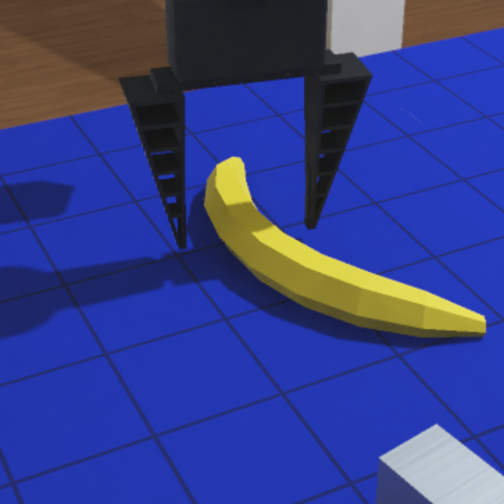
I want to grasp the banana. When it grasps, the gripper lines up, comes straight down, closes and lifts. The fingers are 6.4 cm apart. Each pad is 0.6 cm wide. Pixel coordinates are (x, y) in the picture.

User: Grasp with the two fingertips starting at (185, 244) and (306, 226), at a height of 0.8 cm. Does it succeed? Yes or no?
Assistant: Yes
